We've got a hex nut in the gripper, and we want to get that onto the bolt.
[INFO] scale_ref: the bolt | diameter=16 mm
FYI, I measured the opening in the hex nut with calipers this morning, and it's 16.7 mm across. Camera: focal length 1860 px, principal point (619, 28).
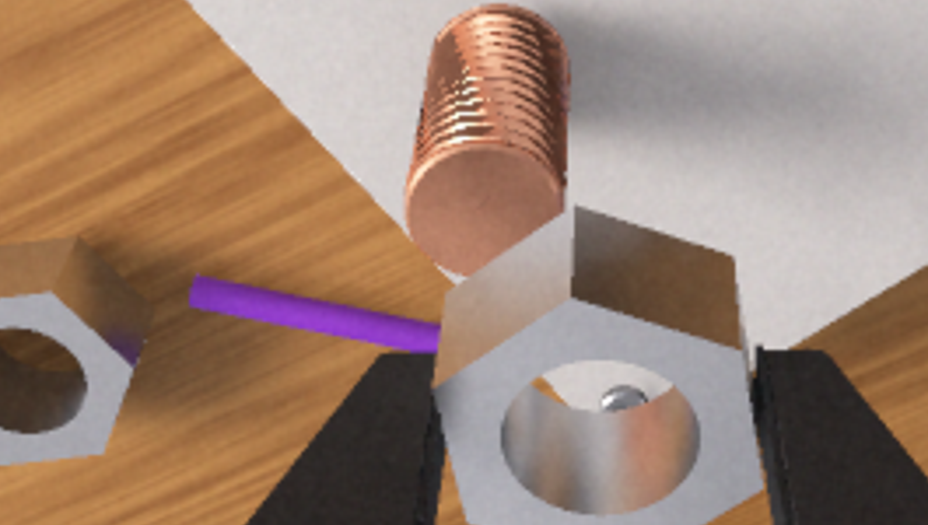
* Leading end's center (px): (602, 338)
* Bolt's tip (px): (483, 214)
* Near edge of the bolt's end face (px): (486, 149)
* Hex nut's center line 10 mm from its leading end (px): (601, 411)
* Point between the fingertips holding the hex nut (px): (603, 373)
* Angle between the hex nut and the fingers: 10°
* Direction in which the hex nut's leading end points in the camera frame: [0.00, -0.48, 0.88]
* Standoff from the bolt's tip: 15.2 mm
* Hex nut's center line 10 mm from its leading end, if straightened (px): (602, 407)
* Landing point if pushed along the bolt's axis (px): (602, 247)
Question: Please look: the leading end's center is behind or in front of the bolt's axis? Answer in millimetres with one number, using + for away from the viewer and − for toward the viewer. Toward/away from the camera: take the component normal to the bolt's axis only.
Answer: 3.0
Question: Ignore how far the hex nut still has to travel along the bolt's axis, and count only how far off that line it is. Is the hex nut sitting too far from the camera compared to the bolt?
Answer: Yes
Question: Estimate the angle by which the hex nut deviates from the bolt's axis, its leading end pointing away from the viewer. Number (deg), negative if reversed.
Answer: -3
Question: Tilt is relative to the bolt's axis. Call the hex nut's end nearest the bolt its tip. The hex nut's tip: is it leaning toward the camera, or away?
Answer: toward
